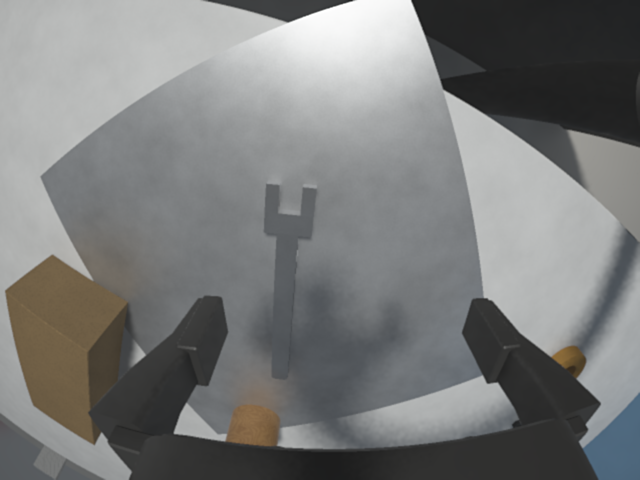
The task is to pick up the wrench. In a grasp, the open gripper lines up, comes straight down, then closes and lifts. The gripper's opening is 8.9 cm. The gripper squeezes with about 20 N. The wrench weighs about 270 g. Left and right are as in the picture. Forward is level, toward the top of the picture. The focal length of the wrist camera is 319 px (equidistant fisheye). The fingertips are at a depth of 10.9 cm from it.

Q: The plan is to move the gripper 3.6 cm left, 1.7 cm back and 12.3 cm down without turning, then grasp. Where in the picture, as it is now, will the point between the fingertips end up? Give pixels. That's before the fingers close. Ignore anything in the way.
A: (286, 231)

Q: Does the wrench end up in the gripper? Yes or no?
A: No

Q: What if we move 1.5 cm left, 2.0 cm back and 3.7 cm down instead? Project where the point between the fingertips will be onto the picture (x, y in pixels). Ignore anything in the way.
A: (312, 305)

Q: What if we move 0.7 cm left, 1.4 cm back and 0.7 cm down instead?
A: (328, 336)
